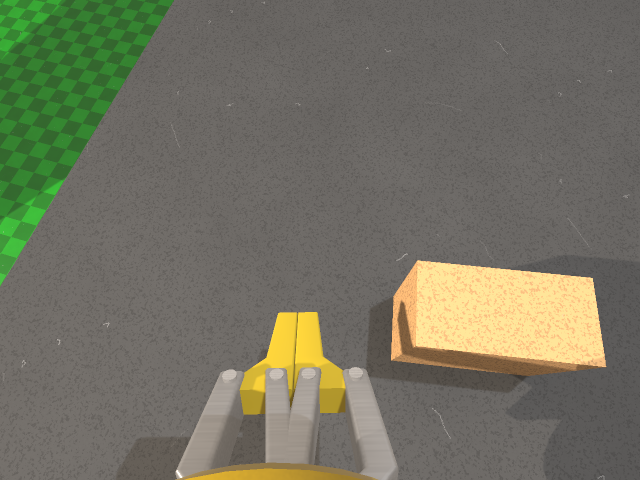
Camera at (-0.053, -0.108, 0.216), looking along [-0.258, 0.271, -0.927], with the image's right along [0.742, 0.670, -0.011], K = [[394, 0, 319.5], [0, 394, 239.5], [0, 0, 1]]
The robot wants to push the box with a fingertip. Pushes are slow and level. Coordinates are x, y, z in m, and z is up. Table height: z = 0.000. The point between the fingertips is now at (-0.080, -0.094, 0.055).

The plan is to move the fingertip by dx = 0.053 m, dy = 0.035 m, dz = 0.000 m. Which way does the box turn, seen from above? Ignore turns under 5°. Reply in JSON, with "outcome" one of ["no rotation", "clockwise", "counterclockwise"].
{"outcome": "counterclockwise"}

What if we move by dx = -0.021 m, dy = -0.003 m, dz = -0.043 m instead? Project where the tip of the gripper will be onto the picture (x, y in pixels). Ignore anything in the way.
(270, 315)

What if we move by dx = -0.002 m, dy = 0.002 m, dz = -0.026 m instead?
(301, 328)

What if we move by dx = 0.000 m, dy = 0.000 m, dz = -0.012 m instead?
(300, 328)

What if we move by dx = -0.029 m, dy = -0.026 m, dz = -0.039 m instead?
(224, 337)

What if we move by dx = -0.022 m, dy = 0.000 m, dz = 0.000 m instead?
(261, 289)

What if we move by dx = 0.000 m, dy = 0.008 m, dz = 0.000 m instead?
(310, 309)

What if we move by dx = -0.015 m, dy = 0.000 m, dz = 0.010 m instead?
(268, 292)
